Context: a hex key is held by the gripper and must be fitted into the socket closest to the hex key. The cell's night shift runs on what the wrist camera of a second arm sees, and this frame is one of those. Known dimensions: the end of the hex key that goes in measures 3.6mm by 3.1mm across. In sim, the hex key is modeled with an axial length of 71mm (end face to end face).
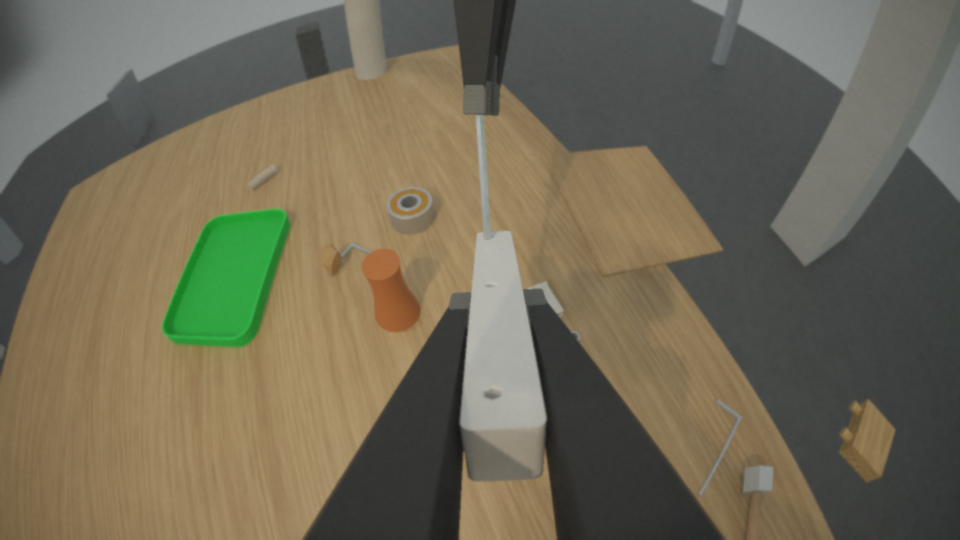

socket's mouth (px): (490, 236)
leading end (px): (487, 238)
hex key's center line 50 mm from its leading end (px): (480, 128)
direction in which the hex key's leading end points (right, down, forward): [0.06, 0.93, 0.36]
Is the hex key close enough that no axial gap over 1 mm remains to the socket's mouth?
yes
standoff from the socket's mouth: 0 mm
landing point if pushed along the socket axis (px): (487, 239)
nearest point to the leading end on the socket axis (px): (489, 236)
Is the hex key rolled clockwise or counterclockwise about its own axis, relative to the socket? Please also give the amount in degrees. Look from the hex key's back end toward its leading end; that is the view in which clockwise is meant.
Unclear from this view: probably between 29° clockwise and 30° counterclockwise. I'd look again from closer, or from another side.
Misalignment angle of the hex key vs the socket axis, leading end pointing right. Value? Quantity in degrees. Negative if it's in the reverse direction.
0
